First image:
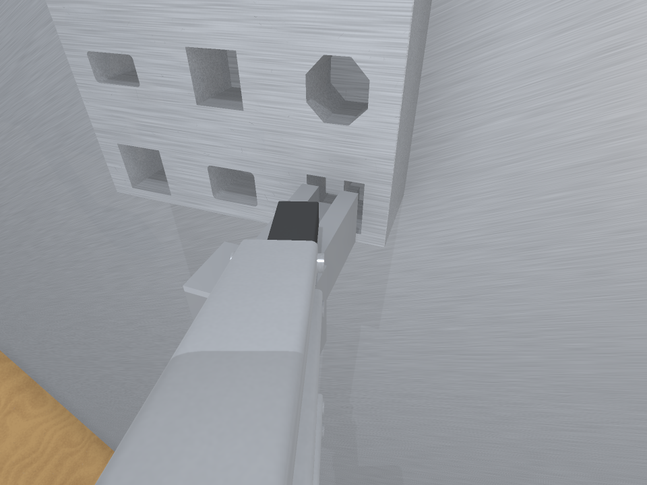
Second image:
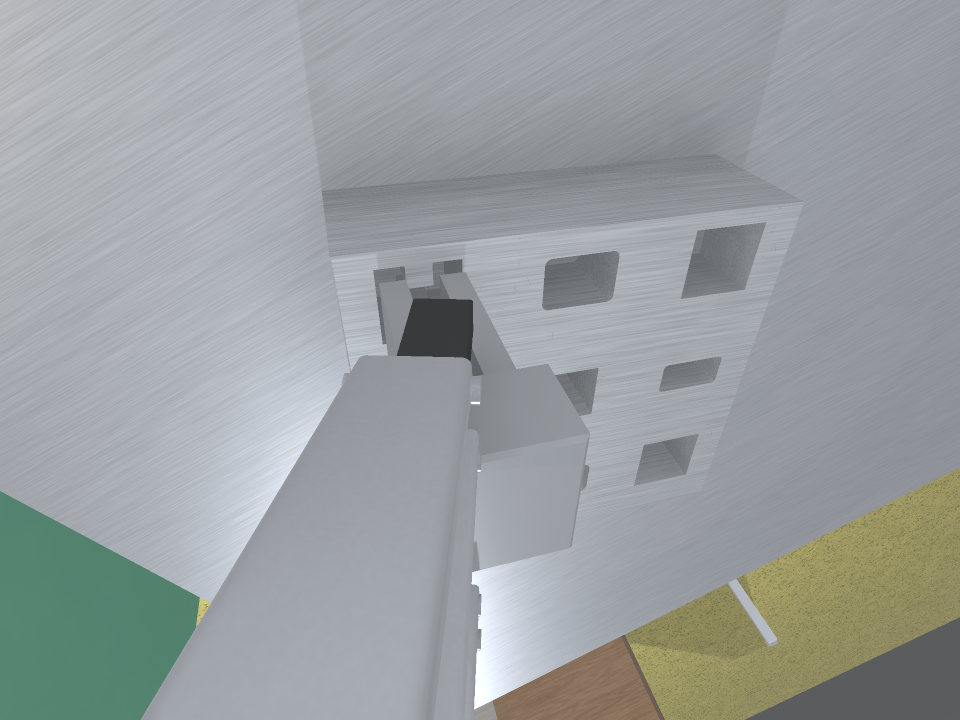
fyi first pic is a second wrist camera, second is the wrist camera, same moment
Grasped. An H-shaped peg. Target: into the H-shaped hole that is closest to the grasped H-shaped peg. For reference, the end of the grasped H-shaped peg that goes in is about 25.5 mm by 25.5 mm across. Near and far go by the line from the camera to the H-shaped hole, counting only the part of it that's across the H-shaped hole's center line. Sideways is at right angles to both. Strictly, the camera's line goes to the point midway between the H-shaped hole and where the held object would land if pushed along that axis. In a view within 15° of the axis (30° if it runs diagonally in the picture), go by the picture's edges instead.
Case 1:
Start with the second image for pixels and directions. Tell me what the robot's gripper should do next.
It's lined up and straight, so slide it straight in.
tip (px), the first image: (330, 211)
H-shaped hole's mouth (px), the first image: (334, 205)
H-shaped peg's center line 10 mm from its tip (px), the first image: (322, 223)
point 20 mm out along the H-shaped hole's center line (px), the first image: (319, 228)
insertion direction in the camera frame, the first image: [0.33, -0.57, 0.75]
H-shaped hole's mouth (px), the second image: (421, 303)
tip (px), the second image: (424, 312)
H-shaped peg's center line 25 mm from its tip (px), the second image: (442, 360)
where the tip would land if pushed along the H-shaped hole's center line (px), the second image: (421, 302)
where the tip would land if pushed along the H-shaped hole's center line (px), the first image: (334, 205)
